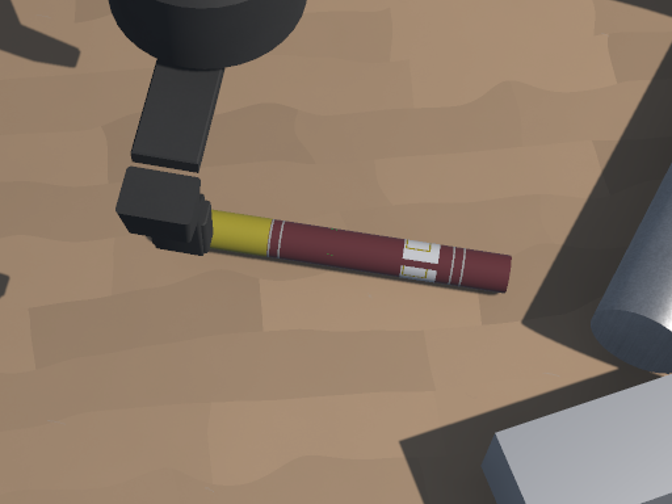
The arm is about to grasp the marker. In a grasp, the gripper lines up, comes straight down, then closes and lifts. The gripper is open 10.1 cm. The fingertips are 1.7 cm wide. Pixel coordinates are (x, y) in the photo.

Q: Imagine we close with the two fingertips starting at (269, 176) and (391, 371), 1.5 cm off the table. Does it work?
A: No
